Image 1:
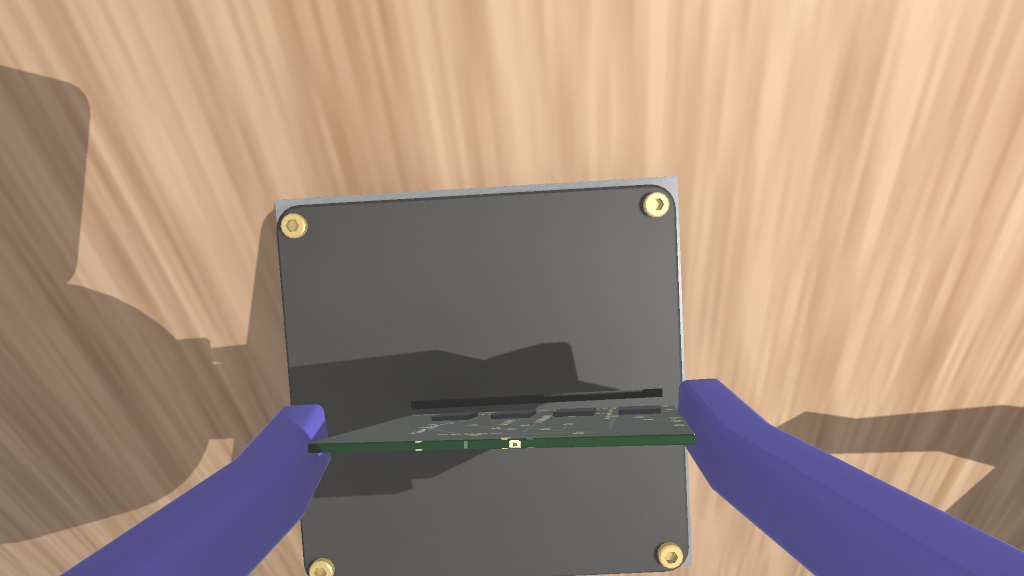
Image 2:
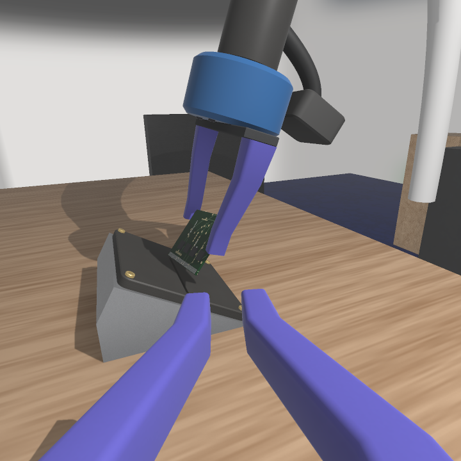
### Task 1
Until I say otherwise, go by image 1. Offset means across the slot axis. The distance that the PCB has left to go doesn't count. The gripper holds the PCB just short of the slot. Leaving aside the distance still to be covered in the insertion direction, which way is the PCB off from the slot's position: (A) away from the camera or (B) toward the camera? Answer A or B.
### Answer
A
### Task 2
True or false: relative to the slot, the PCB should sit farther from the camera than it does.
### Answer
False
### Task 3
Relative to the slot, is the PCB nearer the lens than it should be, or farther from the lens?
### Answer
Farther
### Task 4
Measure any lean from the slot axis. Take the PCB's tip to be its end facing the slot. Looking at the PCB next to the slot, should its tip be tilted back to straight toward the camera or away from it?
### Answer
Its tip should be tilted back toward the camera.
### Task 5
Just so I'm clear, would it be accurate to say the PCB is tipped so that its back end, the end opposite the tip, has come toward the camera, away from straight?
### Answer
Yes
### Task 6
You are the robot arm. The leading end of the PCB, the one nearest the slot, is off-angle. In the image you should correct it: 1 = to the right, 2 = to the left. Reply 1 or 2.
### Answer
2
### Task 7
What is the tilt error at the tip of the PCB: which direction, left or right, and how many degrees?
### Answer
Right, 10°
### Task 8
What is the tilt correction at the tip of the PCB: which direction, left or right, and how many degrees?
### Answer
Left, 10°
